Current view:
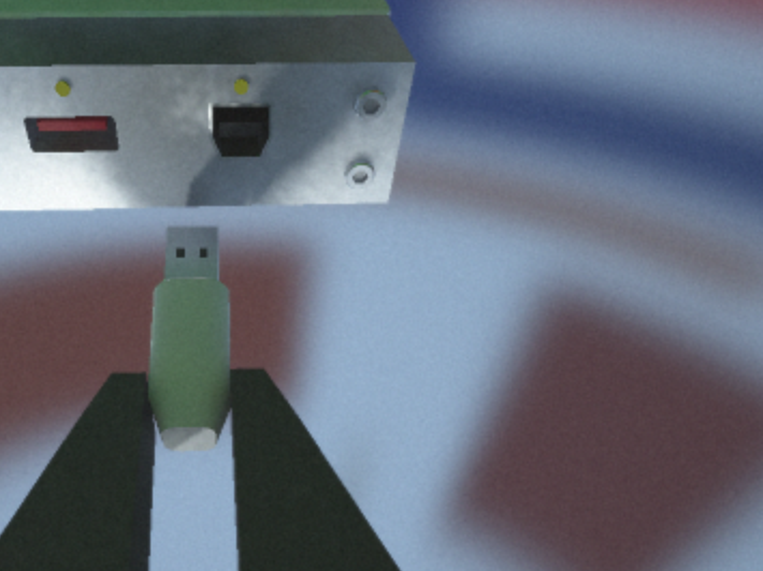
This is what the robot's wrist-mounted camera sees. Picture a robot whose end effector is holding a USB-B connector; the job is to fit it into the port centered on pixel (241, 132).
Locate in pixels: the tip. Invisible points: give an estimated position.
(194, 242)
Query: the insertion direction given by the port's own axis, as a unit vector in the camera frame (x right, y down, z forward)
[-0.05, -0.74, 0.67]
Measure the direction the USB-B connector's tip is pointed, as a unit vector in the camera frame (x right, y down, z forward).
[-0.03, -0.86, 0.52]
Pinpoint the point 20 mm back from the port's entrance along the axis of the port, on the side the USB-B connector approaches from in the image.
(248, 208)
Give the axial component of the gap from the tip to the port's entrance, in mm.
3 mm
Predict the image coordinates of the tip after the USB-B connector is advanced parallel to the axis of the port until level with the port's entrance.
(194, 232)
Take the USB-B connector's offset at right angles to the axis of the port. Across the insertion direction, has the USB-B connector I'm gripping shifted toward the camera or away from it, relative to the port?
It has shifted away from the camera.
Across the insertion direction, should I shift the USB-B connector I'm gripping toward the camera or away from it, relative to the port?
I should shift it toward the camera.
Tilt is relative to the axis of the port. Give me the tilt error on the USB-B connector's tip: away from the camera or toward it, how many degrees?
Toward the camera, 11.0°
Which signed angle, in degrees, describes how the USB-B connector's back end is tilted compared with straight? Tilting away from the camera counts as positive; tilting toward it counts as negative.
+11.0°
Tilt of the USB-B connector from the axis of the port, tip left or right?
right
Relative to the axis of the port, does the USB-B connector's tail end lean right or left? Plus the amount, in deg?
left, 1.6 degrees
